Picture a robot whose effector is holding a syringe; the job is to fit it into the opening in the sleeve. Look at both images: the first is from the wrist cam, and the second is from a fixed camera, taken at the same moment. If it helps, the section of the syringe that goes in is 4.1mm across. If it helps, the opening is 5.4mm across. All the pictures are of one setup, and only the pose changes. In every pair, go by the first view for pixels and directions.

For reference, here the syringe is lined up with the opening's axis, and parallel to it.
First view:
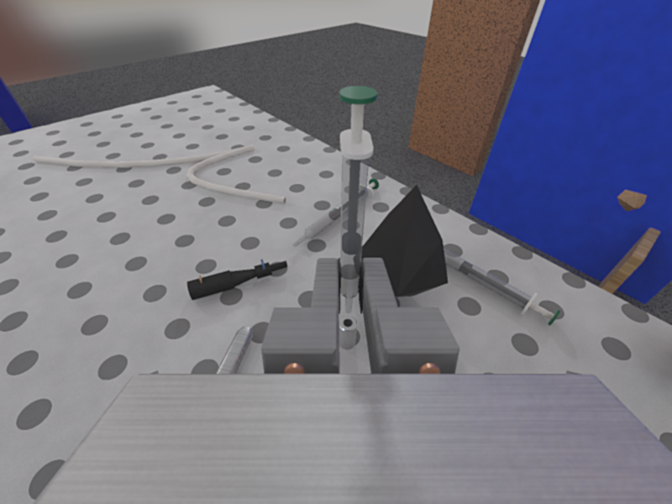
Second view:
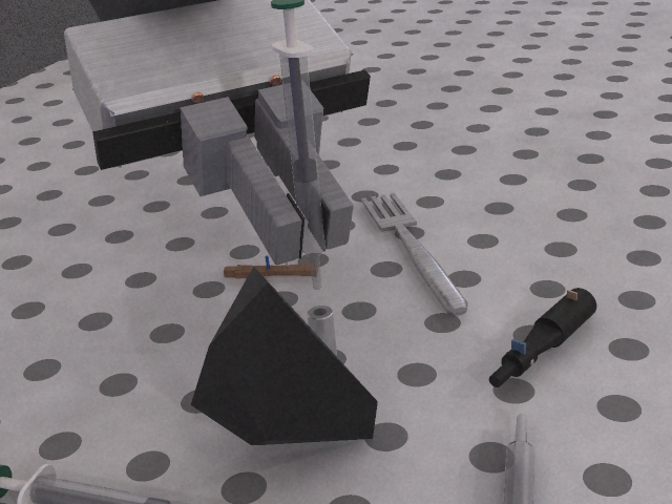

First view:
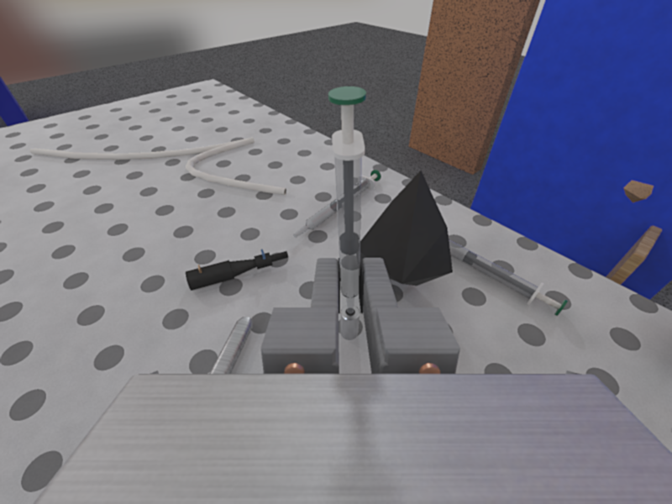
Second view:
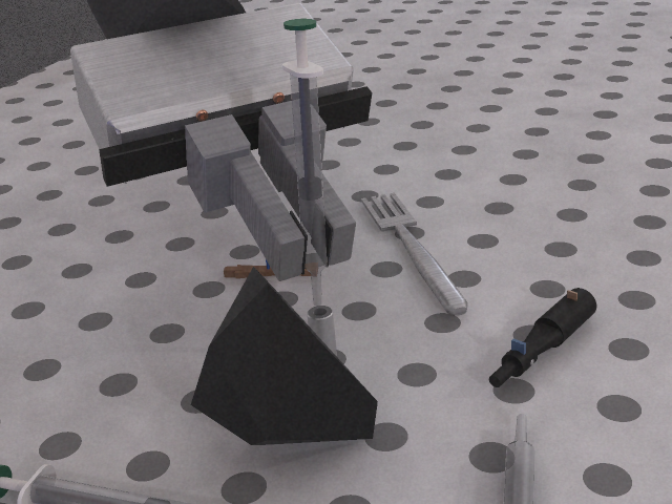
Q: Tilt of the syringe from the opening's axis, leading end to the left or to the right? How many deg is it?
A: Right, 2°
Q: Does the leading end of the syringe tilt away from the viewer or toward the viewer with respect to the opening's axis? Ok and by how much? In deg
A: 0°

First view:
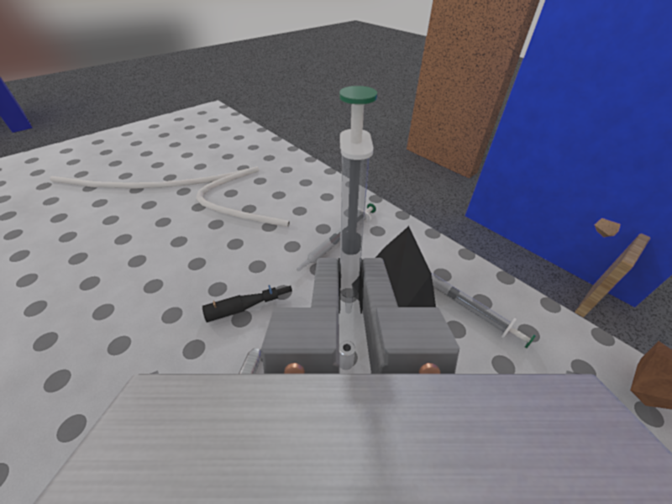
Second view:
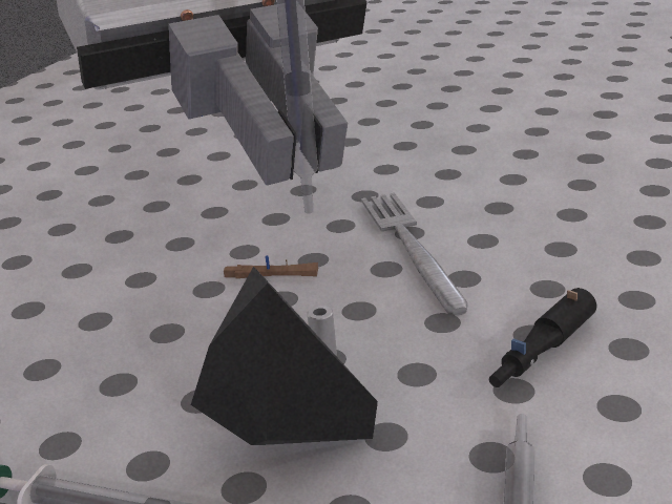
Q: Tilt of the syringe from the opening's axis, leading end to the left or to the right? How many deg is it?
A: Right, 1°
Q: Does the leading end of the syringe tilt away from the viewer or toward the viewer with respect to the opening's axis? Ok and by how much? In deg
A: Toward, 1°
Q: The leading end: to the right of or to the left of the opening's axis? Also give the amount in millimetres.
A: Left, 0.6 mm

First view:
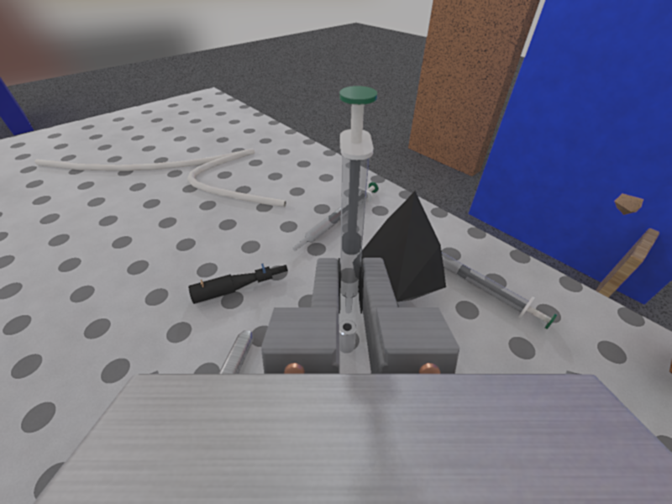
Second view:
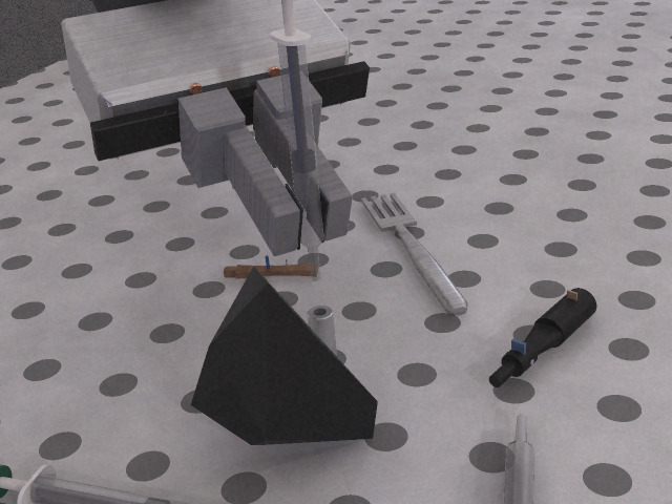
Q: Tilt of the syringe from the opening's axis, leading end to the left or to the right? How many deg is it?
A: 0°
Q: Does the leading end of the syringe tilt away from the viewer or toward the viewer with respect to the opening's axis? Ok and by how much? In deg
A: 0°
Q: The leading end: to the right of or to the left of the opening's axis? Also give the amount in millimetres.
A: Right, 0.2 mm

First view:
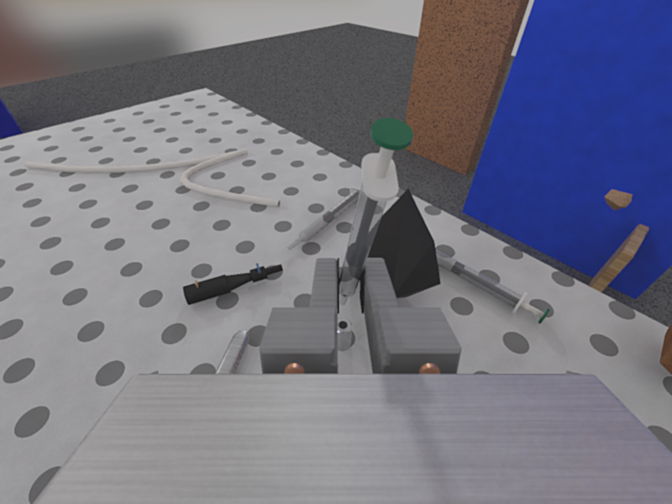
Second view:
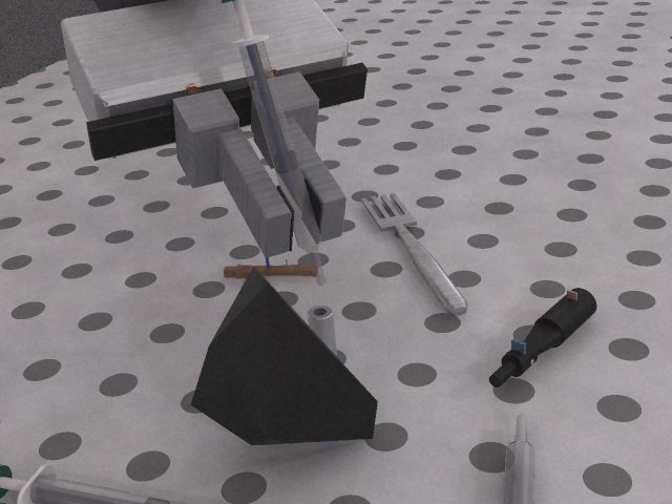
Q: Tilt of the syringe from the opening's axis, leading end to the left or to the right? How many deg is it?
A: Left, 6°
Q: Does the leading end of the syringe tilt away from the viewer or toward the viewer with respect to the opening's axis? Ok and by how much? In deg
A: Away, 13°
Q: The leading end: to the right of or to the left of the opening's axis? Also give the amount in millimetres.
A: Left, 0.5 mm
